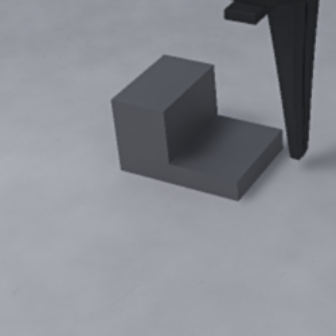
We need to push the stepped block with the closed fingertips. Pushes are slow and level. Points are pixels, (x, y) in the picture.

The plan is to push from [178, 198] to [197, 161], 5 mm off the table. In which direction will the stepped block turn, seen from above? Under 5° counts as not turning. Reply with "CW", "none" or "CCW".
CCW
